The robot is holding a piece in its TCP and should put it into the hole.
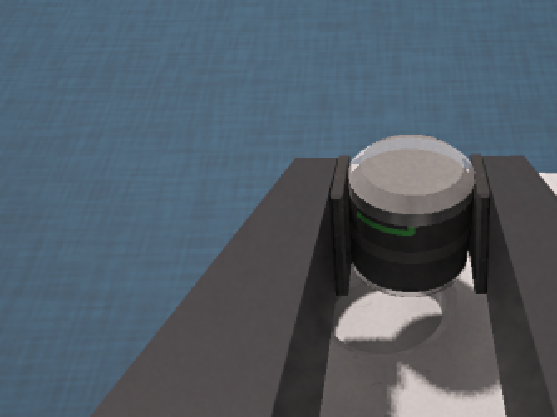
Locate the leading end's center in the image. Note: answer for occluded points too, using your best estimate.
[409, 263]
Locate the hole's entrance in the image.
[384, 295]
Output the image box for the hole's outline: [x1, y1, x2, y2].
[322, 249, 445, 347]
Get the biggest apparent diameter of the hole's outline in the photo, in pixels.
123
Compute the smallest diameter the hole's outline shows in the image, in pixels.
97
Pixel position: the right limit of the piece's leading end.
[454, 263]
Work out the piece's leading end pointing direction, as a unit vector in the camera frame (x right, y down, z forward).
[-0.03, 0.76, 0.64]
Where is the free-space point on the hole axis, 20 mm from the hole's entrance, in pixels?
[380, 221]
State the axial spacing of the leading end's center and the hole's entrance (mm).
9.5
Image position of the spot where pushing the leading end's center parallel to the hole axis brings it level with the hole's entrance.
[409, 296]
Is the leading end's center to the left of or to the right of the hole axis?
right
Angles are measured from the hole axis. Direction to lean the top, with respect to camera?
Toward the camera.
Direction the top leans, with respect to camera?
Away from the camera.
